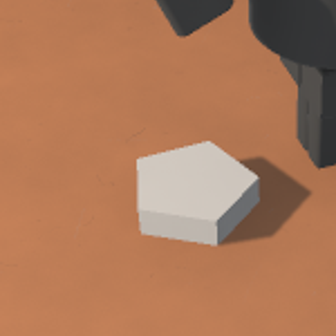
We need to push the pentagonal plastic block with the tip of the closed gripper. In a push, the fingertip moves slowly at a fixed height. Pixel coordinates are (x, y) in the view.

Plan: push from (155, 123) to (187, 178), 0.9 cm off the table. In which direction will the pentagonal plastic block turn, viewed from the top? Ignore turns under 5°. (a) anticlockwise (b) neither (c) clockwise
b
